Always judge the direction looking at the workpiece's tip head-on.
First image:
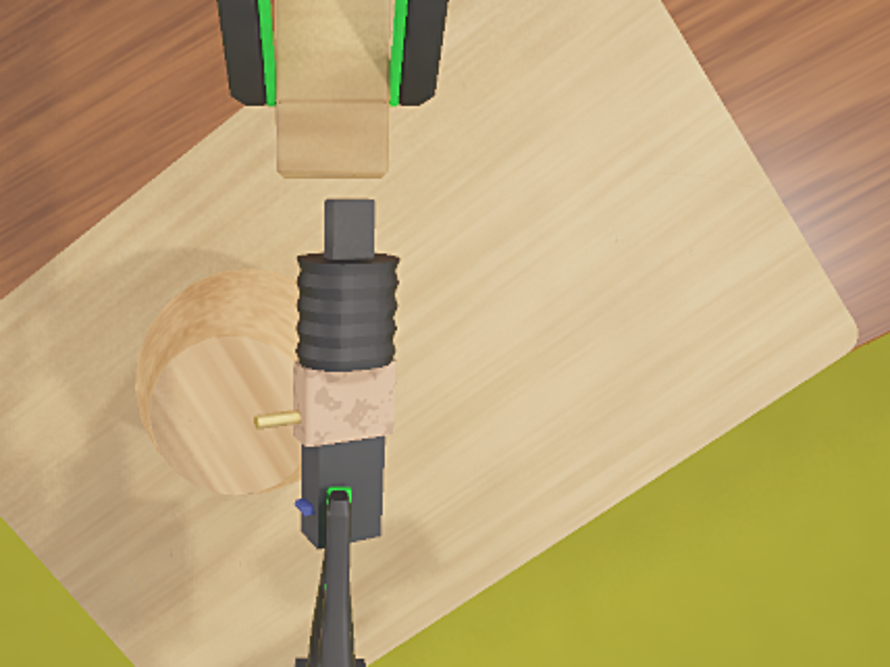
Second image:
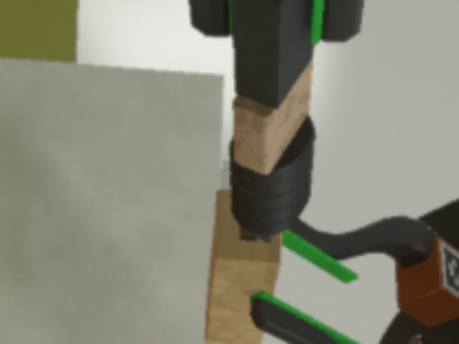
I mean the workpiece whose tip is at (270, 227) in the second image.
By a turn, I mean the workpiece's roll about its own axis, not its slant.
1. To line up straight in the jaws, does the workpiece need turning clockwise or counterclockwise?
Clockwise

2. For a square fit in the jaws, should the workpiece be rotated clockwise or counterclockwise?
Clockwise

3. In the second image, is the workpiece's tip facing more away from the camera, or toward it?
Away
